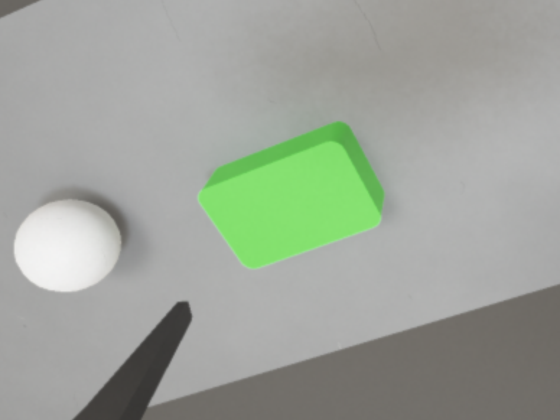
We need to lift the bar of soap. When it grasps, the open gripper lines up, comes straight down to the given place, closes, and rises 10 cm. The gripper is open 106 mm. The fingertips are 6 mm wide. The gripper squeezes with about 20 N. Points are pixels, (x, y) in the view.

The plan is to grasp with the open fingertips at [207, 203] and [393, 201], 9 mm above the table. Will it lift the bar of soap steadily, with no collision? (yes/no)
yes
